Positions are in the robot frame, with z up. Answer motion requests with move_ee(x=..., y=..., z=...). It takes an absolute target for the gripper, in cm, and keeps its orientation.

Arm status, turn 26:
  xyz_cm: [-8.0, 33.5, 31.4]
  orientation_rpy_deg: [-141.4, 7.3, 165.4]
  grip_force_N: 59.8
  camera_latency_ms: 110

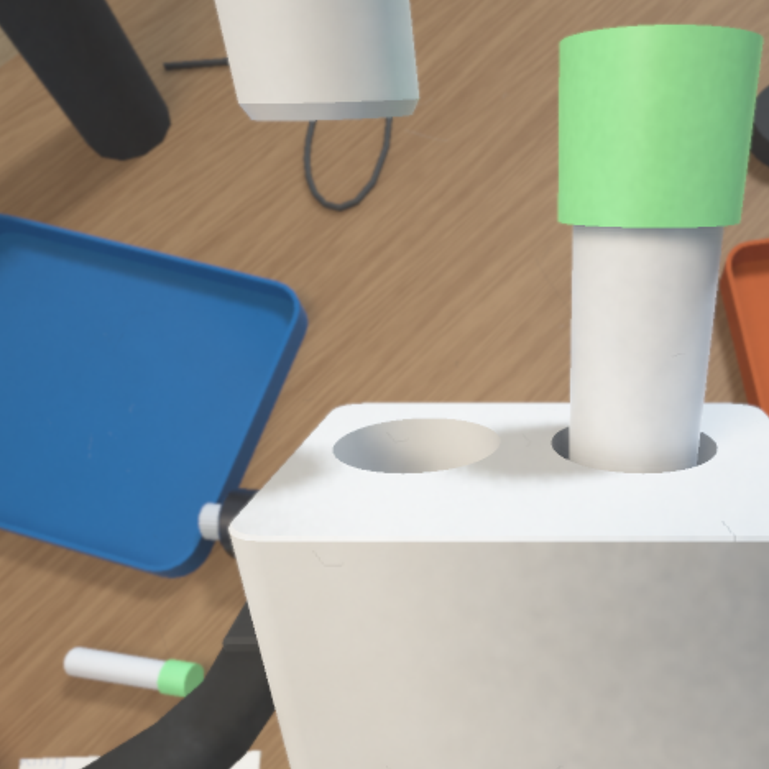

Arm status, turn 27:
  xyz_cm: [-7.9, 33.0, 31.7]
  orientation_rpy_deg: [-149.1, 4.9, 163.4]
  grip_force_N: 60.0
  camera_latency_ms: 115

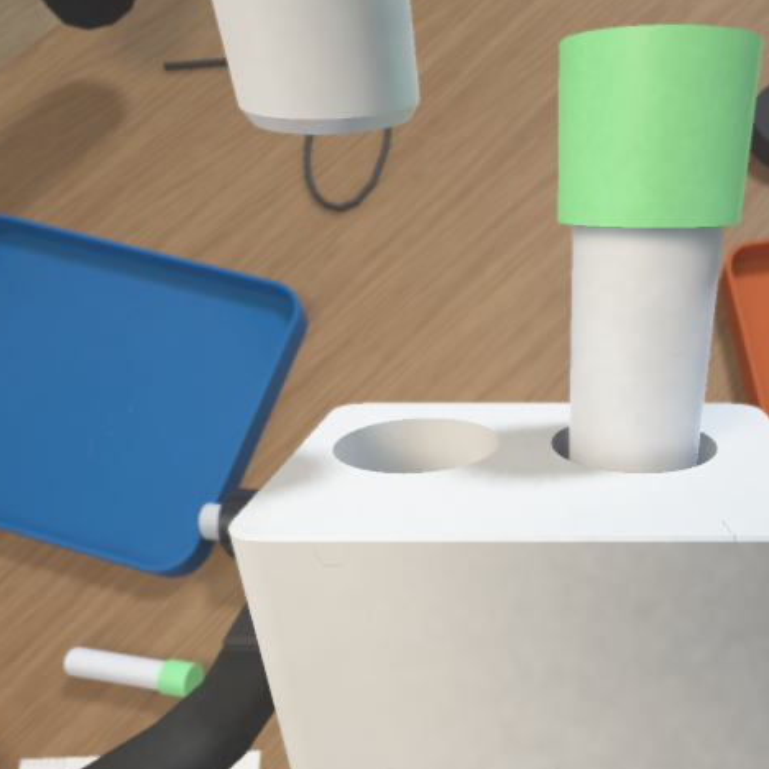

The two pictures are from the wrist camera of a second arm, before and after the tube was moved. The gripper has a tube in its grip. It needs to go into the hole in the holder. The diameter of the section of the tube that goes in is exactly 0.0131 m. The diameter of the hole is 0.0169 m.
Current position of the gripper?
[-7.9, 33.0, 31.7]
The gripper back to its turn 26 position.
move_ee(x=-8.0, y=33.5, z=31.4)
